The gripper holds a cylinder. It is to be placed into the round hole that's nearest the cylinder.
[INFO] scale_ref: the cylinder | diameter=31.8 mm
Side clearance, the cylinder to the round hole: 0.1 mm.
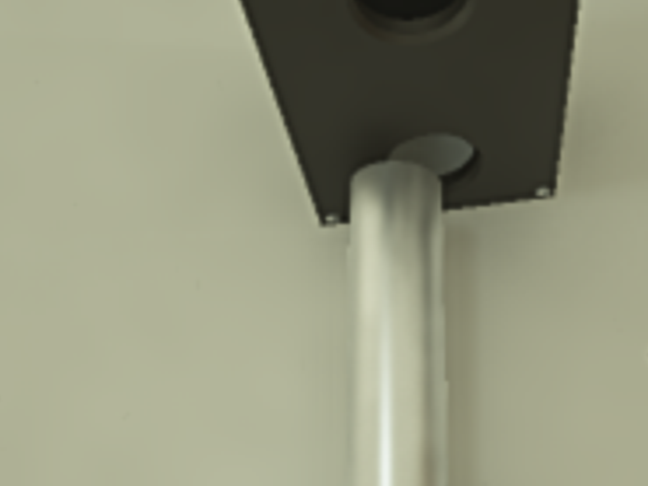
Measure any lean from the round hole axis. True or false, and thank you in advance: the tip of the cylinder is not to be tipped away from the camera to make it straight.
False
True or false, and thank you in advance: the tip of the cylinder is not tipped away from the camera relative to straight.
True
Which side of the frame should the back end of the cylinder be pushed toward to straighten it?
Right
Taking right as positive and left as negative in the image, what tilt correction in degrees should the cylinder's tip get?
-6°
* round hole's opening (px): (432, 167)
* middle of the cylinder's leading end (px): (396, 186)
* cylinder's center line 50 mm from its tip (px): (396, 317)
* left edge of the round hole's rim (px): (387, 172)
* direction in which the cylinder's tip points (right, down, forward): [-0.03, -0.94, 0.33]
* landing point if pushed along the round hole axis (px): (394, 170)
